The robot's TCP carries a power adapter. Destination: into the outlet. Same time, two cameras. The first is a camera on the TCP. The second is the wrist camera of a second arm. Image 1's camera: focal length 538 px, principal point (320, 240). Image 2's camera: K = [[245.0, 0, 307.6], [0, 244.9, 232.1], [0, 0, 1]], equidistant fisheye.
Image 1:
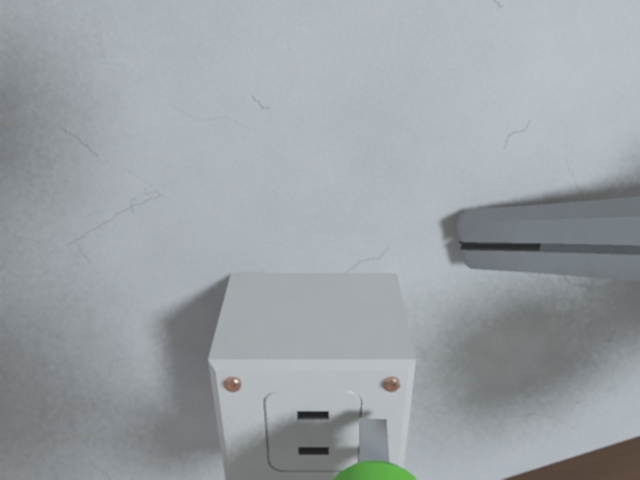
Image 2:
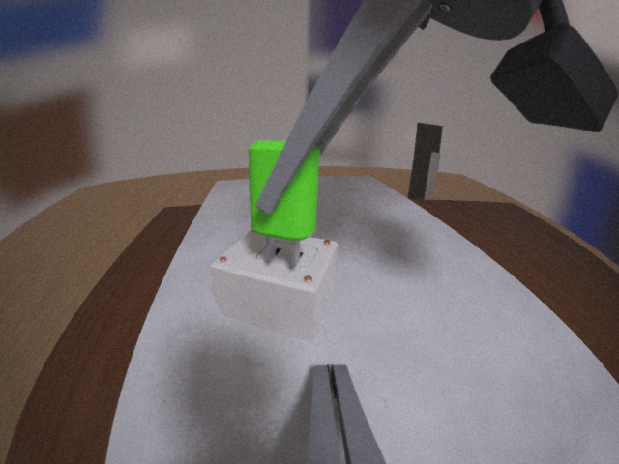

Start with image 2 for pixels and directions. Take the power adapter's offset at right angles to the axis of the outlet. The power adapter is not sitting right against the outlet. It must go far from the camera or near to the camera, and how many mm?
Far from the camera, by 14 mm.

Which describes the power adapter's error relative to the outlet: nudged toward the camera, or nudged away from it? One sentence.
It's nudged toward the camera.

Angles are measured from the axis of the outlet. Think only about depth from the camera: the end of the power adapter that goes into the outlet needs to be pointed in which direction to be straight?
Away from the camera

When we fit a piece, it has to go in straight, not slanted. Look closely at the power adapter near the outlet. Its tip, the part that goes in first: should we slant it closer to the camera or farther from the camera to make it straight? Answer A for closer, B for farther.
B

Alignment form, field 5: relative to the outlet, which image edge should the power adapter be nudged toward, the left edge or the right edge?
Right edge
